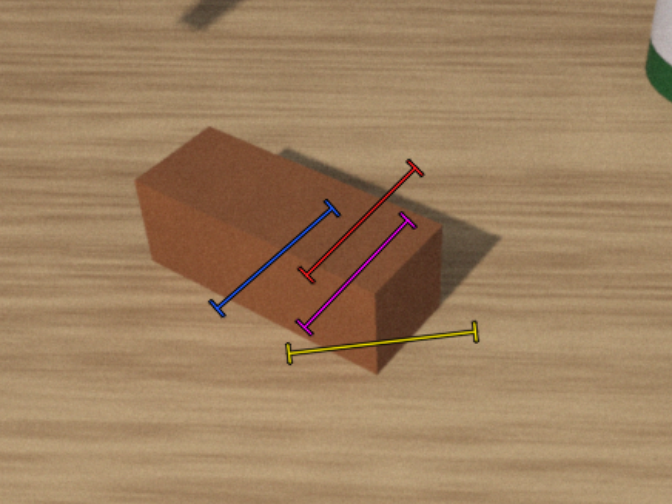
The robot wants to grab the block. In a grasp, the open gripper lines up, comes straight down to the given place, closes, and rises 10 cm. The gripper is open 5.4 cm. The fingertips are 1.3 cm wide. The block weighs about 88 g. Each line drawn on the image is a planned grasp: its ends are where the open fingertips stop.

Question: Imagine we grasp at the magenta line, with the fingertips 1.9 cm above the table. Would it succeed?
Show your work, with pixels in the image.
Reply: Open fingertips: [304, 327] and [407, 220]
Way in: clear.
The fingers overlap it by 1.4 cm from their tips.
Width at the pads: 3.3 cm
Once gripped, the pads press on it head-on.
Weight: about 88 g
Center of mass: [288, 243], 2.6 cm horizontally from the middle of where it's gripped
The pads can hold that.
Answer: Yes
